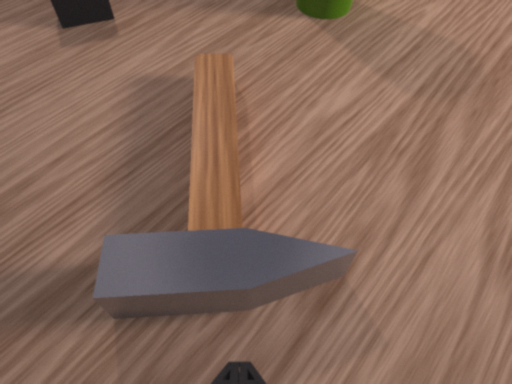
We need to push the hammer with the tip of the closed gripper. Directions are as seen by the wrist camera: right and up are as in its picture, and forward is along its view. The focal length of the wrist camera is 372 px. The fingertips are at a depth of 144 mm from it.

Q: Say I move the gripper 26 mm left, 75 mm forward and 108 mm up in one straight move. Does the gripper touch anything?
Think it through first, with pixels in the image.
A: Path of the gripper's tip: (239, 377) to (200, 129)
Height above the table: 25 mm to 25 mm
After 30 mm, a finger hits the hammer at (217, 290).
Answer: Yes.

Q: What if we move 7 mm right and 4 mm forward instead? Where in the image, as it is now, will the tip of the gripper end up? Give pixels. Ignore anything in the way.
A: (256, 372)

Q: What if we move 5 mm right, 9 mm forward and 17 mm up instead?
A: (251, 323)
